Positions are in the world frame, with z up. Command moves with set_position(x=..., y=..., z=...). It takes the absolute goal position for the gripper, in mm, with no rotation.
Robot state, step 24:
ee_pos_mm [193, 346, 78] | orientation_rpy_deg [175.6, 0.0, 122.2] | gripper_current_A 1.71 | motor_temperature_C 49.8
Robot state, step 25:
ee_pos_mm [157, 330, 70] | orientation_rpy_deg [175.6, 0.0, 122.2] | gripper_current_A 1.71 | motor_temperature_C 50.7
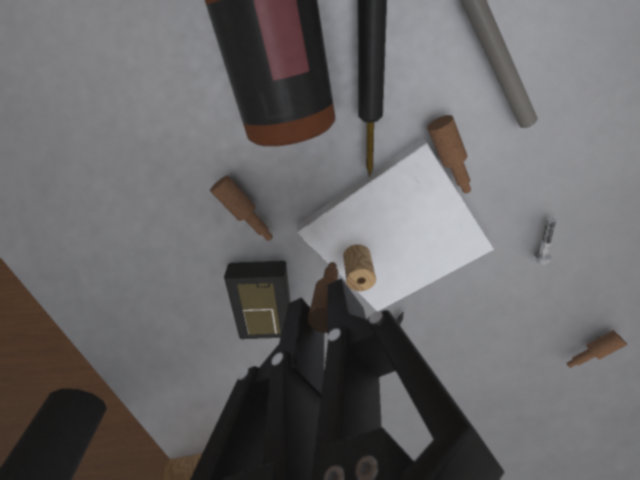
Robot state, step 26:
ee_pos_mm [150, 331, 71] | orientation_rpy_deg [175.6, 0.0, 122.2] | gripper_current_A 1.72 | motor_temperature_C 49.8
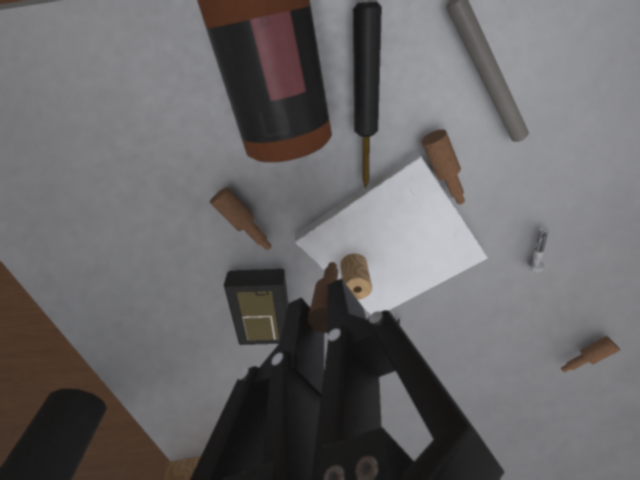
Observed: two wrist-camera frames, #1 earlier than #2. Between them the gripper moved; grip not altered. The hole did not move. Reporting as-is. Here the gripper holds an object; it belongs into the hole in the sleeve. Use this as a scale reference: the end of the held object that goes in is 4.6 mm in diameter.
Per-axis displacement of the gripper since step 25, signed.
[-7, 1, 1]
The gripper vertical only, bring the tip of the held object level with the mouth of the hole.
set_position(x=150, y=331, z=65)
